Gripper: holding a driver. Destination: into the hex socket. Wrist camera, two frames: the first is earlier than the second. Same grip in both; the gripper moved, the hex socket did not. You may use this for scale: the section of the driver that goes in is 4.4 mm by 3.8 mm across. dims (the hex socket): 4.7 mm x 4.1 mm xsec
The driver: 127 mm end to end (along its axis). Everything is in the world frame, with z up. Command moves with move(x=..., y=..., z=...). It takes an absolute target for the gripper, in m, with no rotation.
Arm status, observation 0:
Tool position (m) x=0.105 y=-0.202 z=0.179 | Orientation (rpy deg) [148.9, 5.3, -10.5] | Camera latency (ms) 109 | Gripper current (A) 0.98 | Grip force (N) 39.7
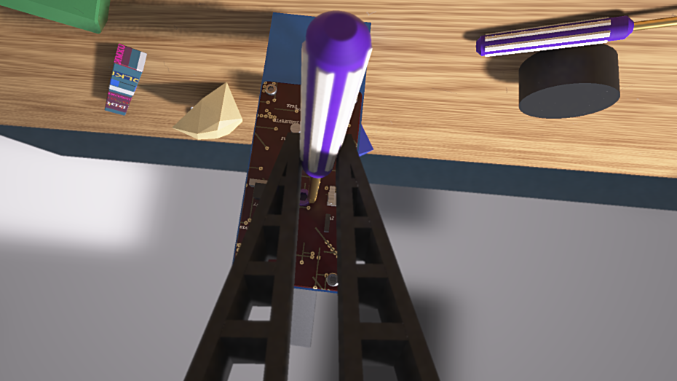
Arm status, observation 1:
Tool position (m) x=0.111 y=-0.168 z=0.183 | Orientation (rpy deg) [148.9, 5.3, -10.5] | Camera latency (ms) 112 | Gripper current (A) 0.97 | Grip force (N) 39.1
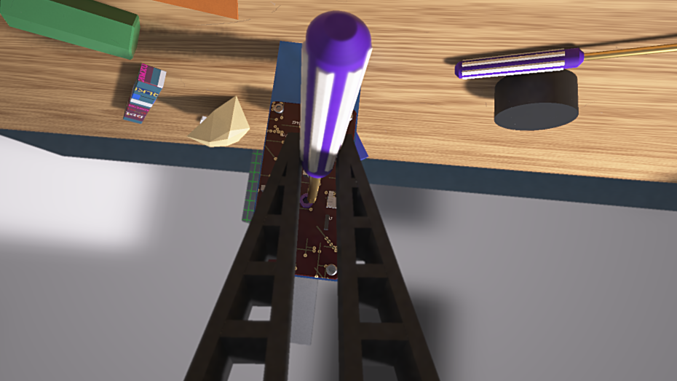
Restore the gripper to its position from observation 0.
move(x=0.105, y=-0.202, z=0.179)
